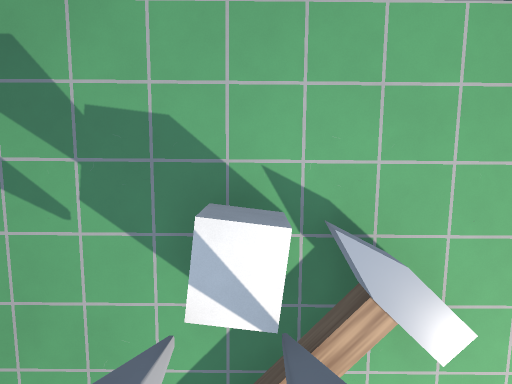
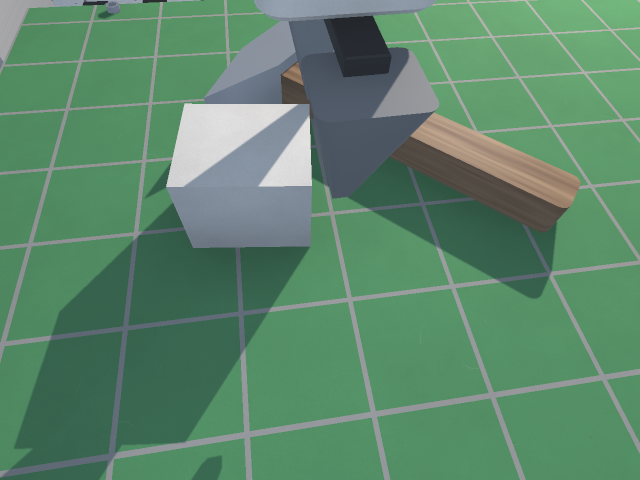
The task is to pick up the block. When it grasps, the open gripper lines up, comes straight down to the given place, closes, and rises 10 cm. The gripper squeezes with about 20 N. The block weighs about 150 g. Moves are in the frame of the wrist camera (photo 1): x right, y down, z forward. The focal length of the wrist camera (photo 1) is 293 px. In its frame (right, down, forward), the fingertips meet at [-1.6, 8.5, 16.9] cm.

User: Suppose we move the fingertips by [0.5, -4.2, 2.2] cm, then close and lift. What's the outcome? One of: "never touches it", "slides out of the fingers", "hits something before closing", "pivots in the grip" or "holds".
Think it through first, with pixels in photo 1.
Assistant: Open fingertips: [191, 259] and [286, 257]
Their height above the table: 2.4 cm
Way in: clear.
The fingers overlap it by 2.6 cm from their tips.
Width at the pads: 5.6 cm
Once gripped, the pads press on it about 10° from head-on.
Weight: about 150 g
Center of mass: [239, 261], 0.2 cm horizontally from the middle of where it's gripped
The pads can hold that.
Answer: holds

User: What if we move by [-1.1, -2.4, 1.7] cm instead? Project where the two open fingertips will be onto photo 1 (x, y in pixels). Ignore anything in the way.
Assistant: [165, 289] and [262, 287]

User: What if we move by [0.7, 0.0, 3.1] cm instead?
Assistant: [197, 317] and [287, 315]
